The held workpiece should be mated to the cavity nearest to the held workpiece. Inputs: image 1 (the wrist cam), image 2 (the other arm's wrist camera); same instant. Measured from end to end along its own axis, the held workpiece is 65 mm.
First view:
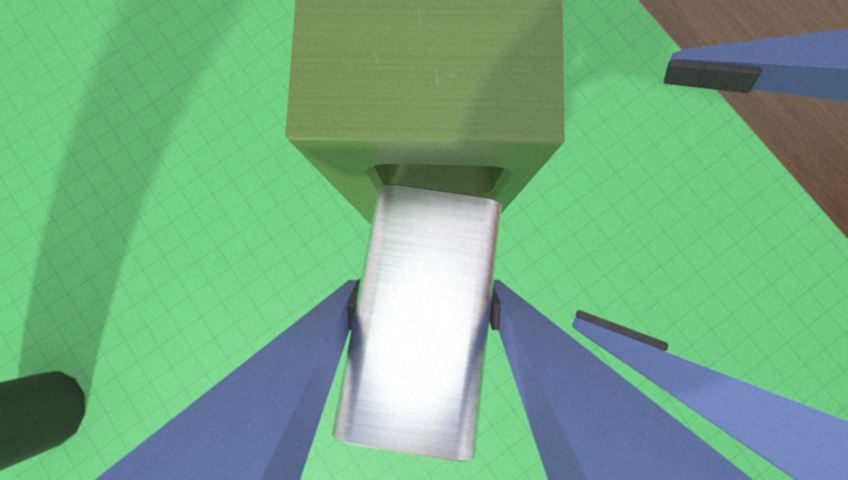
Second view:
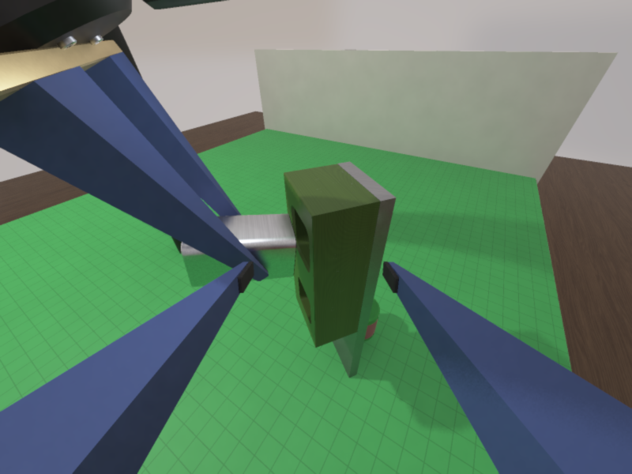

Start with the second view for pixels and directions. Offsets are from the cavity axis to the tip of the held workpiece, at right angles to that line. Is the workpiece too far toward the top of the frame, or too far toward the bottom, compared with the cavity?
Too far toward the bottom
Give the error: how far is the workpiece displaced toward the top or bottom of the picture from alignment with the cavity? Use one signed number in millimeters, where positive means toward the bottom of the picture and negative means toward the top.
+2.6 mm
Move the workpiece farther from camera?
No
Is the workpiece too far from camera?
Yes
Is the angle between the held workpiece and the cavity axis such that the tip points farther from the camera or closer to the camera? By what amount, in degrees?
Closer, 0.3°
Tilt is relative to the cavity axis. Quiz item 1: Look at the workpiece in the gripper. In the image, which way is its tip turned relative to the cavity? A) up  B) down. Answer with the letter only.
B
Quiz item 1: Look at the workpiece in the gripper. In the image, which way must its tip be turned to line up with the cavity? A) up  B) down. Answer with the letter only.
A
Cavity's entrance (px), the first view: [438, 185]
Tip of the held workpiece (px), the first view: [437, 210]
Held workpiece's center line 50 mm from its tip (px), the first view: [413, 377]
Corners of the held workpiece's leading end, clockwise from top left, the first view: [377, 181], [503, 199], [483, 233], [387, 219]
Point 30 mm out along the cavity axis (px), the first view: [435, 283]
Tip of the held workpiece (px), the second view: [290, 244]
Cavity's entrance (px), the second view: [300, 238]
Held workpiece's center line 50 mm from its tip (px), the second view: [216, 250]
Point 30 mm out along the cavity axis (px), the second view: [258, 248]
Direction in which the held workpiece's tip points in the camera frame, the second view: [0.96, -0.06, 0.27]
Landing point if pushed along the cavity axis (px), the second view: [300, 242]
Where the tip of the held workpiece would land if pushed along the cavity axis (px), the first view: [438, 188]
